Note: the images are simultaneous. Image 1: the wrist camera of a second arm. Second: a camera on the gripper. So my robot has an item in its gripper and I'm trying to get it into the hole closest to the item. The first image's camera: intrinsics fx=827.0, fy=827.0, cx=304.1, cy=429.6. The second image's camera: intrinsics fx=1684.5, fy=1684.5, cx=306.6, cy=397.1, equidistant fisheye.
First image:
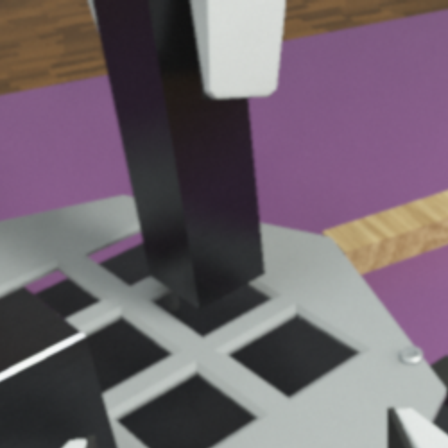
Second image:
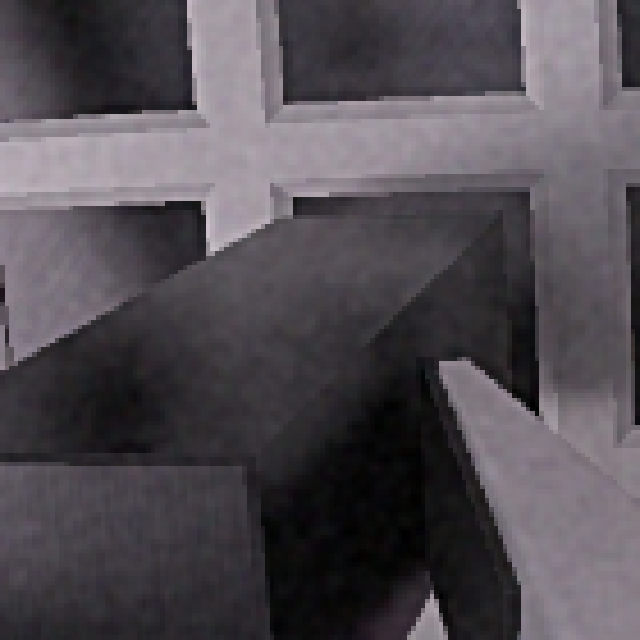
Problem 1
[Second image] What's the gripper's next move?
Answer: It's lined up and straight, so push it straight in.
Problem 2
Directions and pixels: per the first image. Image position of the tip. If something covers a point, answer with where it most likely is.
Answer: (207, 276)
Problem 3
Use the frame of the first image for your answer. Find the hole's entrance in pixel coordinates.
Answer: (210, 295)
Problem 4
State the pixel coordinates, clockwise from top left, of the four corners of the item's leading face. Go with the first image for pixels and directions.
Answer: (152, 277), (214, 246), (262, 275), (200, 309)
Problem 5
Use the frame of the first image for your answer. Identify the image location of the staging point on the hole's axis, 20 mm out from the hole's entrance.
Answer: (201, 236)
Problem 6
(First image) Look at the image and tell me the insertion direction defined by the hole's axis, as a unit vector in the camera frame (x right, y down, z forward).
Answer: [0.05, 0.72, 0.70]
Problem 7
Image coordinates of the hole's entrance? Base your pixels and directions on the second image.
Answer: (414, 314)
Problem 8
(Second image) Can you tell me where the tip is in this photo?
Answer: (396, 326)
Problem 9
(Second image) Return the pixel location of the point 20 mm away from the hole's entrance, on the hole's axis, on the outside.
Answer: (373, 356)
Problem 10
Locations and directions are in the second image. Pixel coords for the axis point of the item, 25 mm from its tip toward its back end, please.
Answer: (338, 385)
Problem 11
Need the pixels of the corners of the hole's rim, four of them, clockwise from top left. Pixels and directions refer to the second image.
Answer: (288, 198), (528, 190), (539, 431), (306, 431)
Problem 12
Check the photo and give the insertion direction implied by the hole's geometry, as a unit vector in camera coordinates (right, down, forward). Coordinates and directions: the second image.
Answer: [0.26, -0.25, 0.93]
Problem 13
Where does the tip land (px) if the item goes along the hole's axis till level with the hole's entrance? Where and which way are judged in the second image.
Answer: (410, 312)
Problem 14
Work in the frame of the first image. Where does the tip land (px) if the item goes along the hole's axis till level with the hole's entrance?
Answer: (210, 296)
